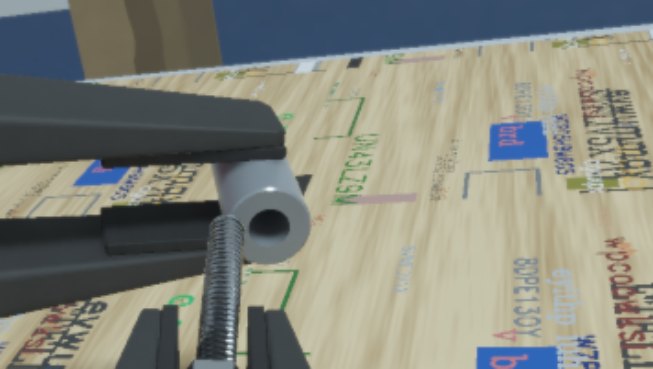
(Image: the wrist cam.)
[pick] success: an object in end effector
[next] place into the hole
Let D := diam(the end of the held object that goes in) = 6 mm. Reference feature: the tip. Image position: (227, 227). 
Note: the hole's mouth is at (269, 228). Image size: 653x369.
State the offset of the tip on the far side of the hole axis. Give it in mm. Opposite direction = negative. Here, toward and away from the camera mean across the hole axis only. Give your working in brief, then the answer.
Tip at (227, 227), hole at (269, 228)
Gap along the axis ≈ 0.9 mm
Pushed straight in, it lands at (226, 225)
Its miss has a component of 14.2 px to the near side
Scale that way ≈ 5.4 px/mm
Offset = 14.2 / 5.4 = 2.6 mm
So: -2.6
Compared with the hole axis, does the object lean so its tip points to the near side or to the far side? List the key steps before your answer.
Tip at (227, 227)
30 mm back along its center line: (215, 361)
If it were straight, that would be at (249, 322)
The difference has a component of 33.9 px to the far side
At about 6.01 px/mm, that's 33.9 / 6.01 = 5.6 mm
Its tail end leans asin(5.6 / 30) = 11° that way, so its tip points to the near side
So: Near side
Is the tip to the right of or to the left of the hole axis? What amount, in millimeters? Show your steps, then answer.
Tip at (227, 227), hole at (269, 228)
Gap along the axis ≈ 0.9 mm
Pushed straight in, it lands at (226, 225)
Its miss has a component of 40.1 px left
Scale that way ≈ 6.05 px/mm
Offset = 40.1 / 6.05 = 6.6 mm
So: Left, 6.6 mm
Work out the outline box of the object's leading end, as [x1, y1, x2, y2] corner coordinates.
[210, 213, 244, 241]
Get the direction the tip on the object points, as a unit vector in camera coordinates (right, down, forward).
[0.07, -0.67, 0.74]
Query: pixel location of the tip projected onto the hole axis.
(269, 230)
